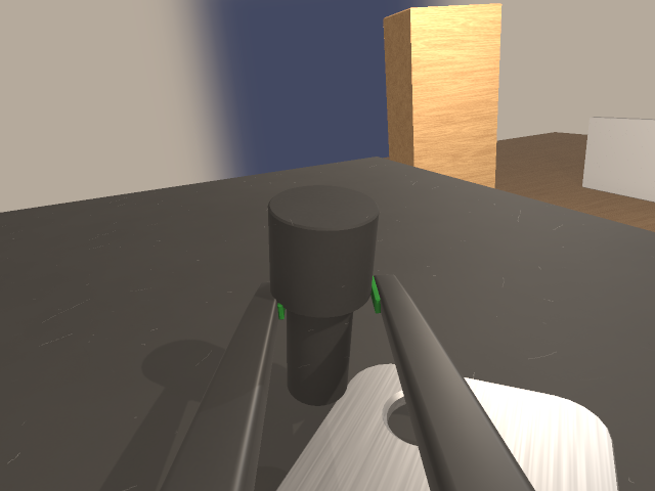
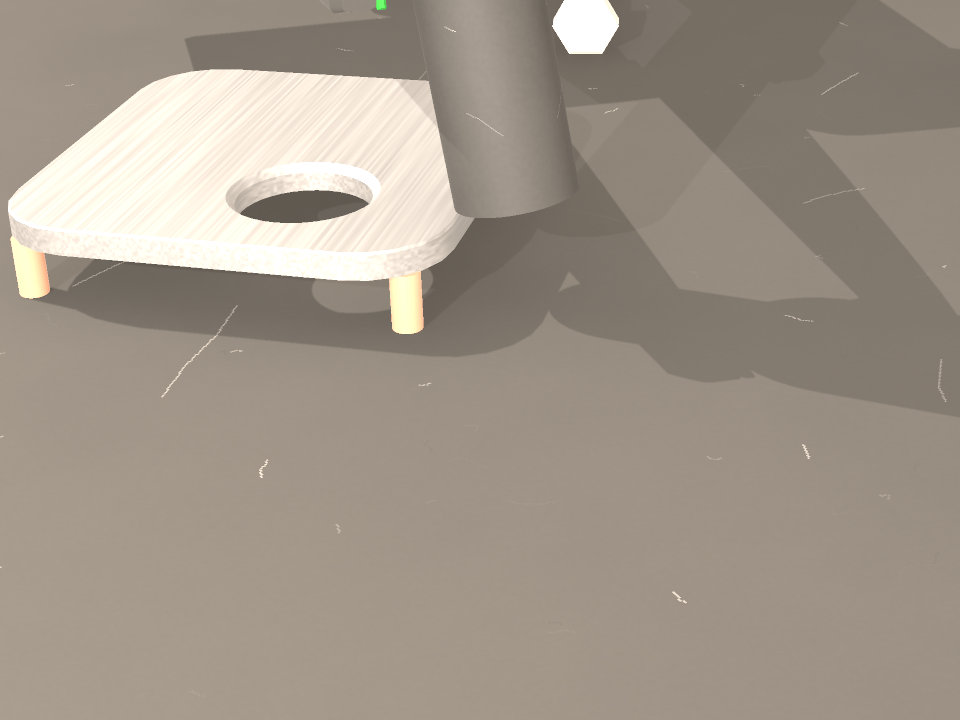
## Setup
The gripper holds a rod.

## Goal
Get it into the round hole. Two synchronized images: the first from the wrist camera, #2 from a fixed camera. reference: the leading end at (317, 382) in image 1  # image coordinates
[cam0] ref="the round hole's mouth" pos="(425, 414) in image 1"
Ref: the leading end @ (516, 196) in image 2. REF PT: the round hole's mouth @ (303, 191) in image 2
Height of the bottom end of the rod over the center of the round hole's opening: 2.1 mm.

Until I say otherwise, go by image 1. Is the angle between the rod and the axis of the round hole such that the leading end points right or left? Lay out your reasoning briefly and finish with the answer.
Leading end at (317, 382)
50 mm back along its center line: (322, 251)
If it were straight, that would be at (300, 241)
The difference has a component of 22.8 px right
At about 3.45 px/mm, that's 22.8 / 3.45 = 6.6 mm
Its tail end leans asin(6.6 / 50) = 8° that way, so its leading end points left
Answer: Left
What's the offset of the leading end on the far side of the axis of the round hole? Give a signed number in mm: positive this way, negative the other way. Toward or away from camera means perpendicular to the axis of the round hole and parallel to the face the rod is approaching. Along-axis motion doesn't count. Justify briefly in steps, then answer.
Image 1: leading end at (317, 382), round hole at (425, 414)
Image 2: leading end at (516, 196), round hole at (303, 191)
Let g be the gap along the axis, d the offset away from image 1's camera, and s the offset to the right in image 1
s ≈ -33.0 mm
In image 1 it looks 8.2 mm out along the axis: 0.76 g + 0.65 d + 0.1 s = 8.2
In image 2 it looks -3.4 mm out along the axis: 0.92 g - 0.38 d - 0.02 s = -3.4
Solving: g = 2.0 mm, d = 15.4 mm
Answer: 15.4
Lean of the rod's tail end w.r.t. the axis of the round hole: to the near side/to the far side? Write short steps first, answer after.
If it were straight, the rod would be seen about 53° from end-on
It's seen about 45° from end-on
Its tail end leans 53 - 45 = 8° to the near side, so its leading end points to the far side
Answer: Near side
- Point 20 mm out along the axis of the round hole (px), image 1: (423, 357)
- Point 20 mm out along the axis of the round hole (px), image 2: (293, 75)
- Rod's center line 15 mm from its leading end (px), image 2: (499, 105)
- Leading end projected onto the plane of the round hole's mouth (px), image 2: (517, 208)
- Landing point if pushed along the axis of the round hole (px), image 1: (317, 387)
